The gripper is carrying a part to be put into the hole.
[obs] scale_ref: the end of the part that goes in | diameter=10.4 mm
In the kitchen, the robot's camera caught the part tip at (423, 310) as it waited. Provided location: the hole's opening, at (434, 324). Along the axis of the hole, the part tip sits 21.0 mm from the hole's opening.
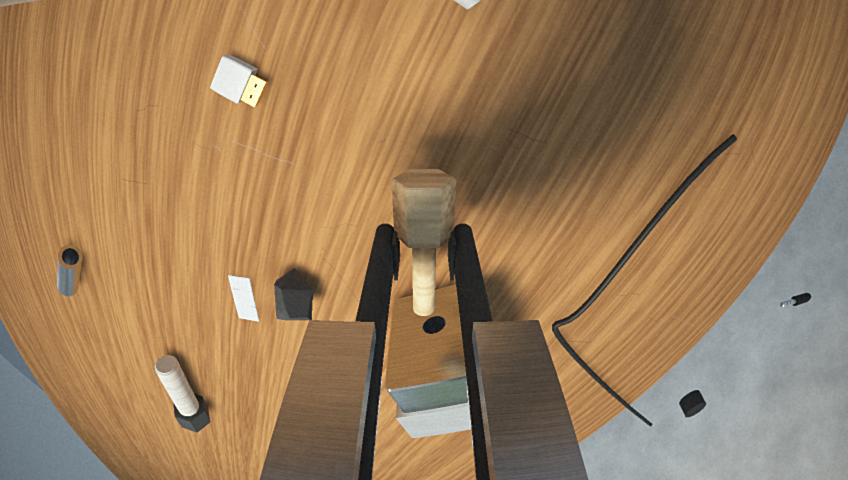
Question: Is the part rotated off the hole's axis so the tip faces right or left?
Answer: left

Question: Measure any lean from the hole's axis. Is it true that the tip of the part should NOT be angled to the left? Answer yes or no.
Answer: yes

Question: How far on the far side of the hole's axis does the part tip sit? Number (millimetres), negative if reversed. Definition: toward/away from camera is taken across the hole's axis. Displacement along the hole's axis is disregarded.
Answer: -10.1

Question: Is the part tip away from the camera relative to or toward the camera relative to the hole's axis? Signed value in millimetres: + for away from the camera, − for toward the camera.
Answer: -10.1
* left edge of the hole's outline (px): (422, 329)
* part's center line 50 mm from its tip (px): (423, 218)
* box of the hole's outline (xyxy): [422, 316, 445, 333]
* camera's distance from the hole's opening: 19.6 cm
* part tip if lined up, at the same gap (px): (421, 297)
